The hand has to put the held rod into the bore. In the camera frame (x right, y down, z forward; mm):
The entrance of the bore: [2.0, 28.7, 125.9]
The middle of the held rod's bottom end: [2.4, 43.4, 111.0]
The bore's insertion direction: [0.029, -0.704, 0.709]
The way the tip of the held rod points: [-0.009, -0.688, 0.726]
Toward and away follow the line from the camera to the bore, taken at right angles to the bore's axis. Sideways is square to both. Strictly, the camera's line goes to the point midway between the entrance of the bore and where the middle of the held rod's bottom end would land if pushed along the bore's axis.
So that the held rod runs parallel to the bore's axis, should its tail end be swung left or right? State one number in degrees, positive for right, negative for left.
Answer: -2.2
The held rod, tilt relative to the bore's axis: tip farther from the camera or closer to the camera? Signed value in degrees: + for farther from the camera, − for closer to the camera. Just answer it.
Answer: 1.3
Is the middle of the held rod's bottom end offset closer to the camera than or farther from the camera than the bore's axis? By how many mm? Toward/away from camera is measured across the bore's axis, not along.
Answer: 0.1 mm closer
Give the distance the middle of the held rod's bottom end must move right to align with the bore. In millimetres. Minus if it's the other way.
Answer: -1.0
